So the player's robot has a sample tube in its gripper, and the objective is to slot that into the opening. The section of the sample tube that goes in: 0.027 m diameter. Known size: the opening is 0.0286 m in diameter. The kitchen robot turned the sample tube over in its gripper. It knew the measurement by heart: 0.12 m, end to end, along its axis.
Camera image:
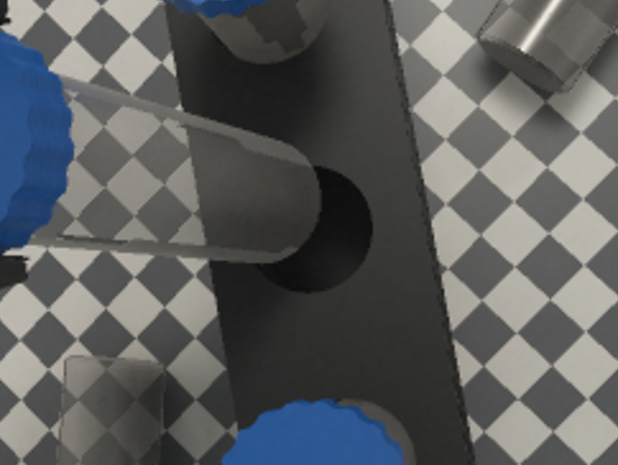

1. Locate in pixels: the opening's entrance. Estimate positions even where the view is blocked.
(308, 229)

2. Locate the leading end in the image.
(263, 201)

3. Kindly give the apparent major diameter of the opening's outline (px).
129 px

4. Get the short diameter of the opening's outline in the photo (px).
125 px

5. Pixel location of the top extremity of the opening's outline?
(307, 165)

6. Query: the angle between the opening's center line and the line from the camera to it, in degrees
9°

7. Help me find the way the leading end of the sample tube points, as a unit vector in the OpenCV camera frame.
[0.47, 0.00, 0.89]

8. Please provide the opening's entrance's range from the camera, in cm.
29.7 cm

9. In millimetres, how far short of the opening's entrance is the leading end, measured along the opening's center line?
Can't tell exactly when looking along the axis: roughly 2 to 33 mm. A side view would settle it.

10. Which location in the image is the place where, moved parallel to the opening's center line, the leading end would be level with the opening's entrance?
(271, 206)

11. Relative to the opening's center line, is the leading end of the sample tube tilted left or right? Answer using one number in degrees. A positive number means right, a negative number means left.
13

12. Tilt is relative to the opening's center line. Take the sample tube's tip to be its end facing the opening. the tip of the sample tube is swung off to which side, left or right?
right

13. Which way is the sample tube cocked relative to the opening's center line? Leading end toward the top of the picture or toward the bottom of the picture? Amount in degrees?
up, 1°

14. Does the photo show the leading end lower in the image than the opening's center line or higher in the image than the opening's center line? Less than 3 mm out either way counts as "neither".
higher
